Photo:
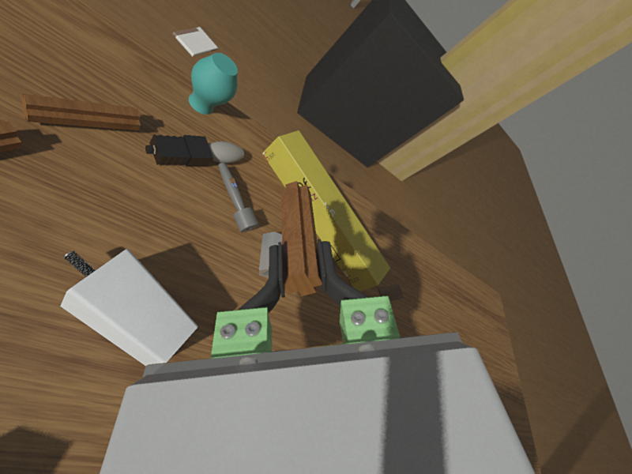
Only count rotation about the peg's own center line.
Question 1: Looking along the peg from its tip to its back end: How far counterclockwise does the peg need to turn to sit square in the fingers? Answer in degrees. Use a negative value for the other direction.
16
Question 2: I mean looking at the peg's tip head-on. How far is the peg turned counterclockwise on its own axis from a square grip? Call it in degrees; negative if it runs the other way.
-16
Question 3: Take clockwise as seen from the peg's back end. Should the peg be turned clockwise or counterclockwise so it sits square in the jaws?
Clockwise
